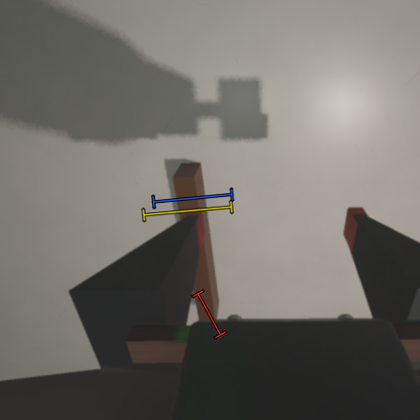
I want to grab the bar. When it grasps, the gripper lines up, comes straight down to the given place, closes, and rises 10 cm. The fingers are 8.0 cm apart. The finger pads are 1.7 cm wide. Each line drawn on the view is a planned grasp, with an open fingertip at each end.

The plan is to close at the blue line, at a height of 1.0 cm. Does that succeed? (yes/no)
yes
